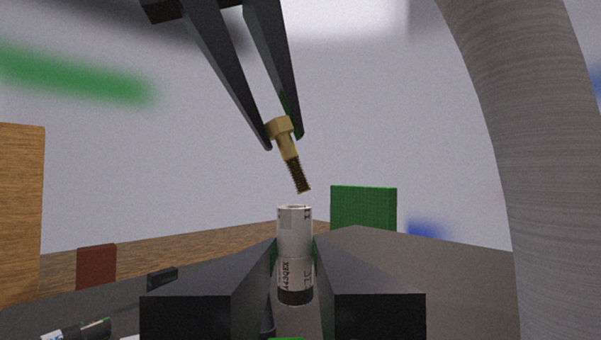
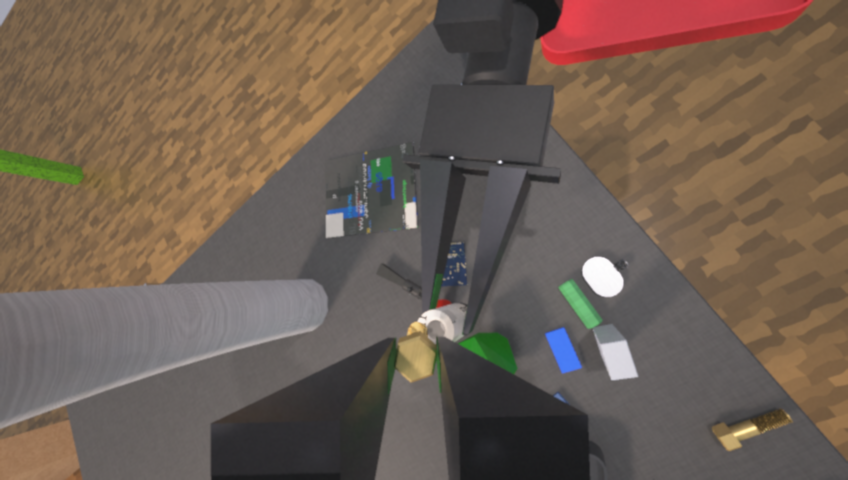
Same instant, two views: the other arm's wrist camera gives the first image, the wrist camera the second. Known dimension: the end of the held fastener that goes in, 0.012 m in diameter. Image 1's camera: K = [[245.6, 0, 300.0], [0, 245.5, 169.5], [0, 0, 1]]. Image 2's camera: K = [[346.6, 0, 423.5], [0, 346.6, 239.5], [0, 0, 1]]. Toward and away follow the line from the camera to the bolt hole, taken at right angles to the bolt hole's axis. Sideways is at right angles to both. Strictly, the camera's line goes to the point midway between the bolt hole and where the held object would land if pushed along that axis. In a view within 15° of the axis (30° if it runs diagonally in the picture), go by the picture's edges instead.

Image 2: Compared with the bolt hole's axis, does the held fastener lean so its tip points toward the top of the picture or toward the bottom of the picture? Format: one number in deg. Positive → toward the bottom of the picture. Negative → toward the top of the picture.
-12
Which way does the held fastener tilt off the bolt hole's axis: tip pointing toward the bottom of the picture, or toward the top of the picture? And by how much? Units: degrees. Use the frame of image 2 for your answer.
12 deg up
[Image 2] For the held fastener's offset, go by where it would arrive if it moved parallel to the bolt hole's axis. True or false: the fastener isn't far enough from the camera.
False
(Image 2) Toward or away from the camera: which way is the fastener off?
Away from the camera
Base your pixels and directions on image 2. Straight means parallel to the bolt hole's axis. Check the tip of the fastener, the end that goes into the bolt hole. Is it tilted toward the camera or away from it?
Away from it
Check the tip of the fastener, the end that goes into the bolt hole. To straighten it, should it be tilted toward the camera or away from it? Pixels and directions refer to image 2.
Toward the camera
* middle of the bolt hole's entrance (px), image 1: (294, 206)
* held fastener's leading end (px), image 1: (304, 191)
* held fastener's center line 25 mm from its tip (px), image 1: (291, 158)
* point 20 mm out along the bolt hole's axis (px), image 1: (294, 178)
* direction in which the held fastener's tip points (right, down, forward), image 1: [0.37, 0.93, -0.02]
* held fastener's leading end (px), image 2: (417, 331)
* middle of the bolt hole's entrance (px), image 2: (434, 330)
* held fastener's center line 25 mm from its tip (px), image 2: (416, 342)
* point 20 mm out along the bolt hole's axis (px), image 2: (423, 335)
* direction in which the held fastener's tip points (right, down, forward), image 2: [0.00, 0.02, 1.00]
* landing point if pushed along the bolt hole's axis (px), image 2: (423, 328)
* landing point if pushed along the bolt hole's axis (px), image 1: (304, 206)
